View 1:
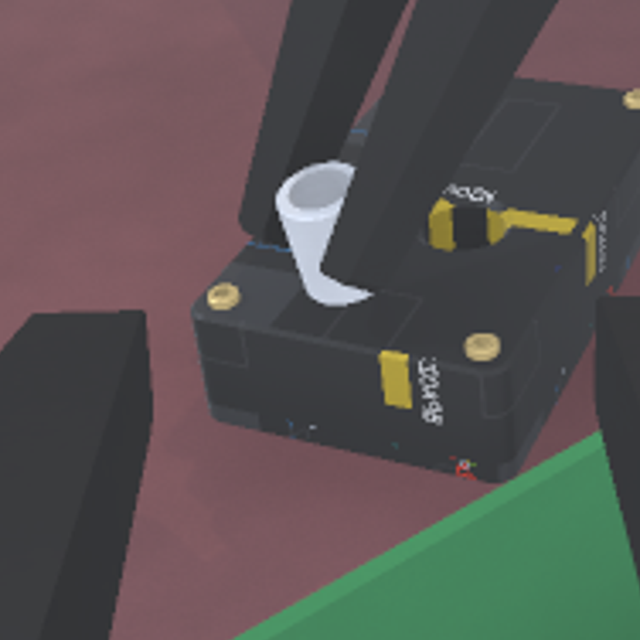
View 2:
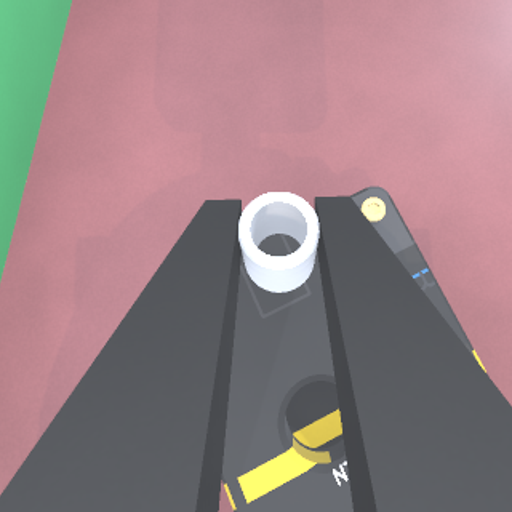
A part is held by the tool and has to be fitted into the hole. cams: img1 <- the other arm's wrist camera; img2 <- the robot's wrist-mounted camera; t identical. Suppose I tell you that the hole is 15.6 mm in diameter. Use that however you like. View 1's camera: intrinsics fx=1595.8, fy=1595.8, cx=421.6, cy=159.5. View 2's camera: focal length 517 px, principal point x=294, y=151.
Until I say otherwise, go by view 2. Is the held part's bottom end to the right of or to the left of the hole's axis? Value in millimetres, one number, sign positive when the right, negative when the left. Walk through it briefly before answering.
Leading end at x=279, y=257, hole at x=322, y=422
Gap along the axis ≈ 9.3 mm
Pushed straight in, it lands at x=280, y=261
Its miss has a component of 41.0 px to the left
Scale that way ≈ 4.62 px/mm
Offset = 41.0 / 4.62 = 8.9 mm
=> -8.9

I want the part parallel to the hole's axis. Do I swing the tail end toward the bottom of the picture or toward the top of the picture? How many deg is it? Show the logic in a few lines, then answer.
Leading end at x=279, y=257
10 mm back along its center line: x=279, y=242
If it were straight, that would be at x=278, y=251
The difference has a component of 9.3 px toward the top of the picture
At about 5.28 px/mm, that's 9.3 / 5.28 = 1.8 mm
Its tail end leans asin(1.8 / 10) = 10° that way, so its leading end points toward the bottom of the picture
=> Down, 10°

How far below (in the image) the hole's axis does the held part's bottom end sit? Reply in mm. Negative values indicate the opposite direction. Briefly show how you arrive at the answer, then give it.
Leading end at x=279, y=257, hole at x=322, y=422
Gap along the axis ≈ 9.3 mm
Pushed straight in, it lands at x=280, y=261
Its miss has a component of 161.0 px toward the top of the picture
Scale that way ≈ 4.9 px/mm
Offset = 161.0 / 4.9 = 32.9 mm
=> -32.9

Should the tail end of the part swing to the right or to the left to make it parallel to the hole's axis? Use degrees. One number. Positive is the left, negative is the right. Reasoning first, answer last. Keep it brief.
Leading end at x=279, y=257
10 mm back along its center line: x=279, y=242
If it were straight, that would be at x=278, y=251
The difference has a component of 0.9 px to the right
At about 5.23 px/mm, that's 0.9 / 5.23 = 0.2 mm
Its tail end leans asin(0.2 / 10) = 1° that way, so its leading end points to the left
=> 1
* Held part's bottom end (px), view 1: x=348, y=274
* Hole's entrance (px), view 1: x=463, y=222
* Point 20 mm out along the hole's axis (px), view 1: x=455, y=126
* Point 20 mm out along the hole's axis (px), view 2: x=328, y=446
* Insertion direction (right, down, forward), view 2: [0.00, 0.30, 0.95]
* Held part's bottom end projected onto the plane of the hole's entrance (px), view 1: x=354, y=320

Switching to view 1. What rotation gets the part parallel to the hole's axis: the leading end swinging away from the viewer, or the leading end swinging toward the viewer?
Toward

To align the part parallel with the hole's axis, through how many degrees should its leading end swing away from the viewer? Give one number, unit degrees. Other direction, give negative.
-5
